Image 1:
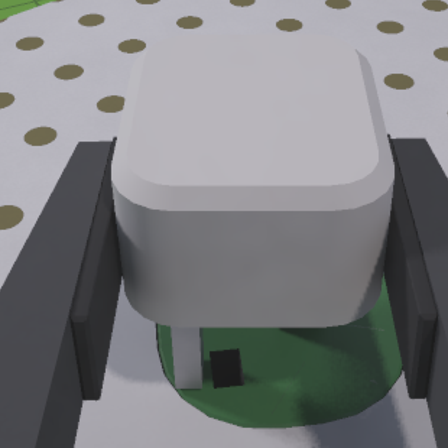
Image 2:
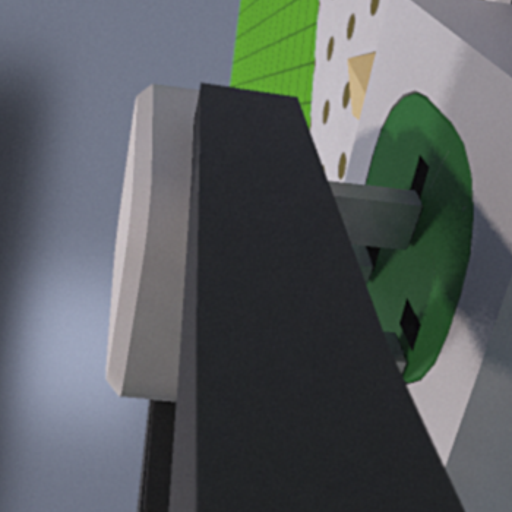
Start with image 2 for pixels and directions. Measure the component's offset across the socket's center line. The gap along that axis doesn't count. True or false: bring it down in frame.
False

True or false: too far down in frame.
True

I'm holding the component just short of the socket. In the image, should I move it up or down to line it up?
up

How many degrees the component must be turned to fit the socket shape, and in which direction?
8° counterclockwise
